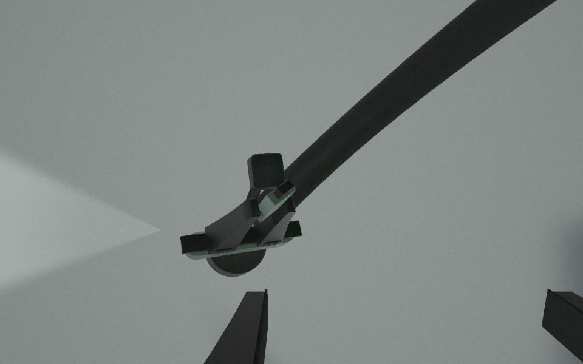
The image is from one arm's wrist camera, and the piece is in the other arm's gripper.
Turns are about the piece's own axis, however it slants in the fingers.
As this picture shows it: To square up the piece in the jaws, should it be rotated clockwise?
yes
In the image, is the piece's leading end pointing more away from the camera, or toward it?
toward
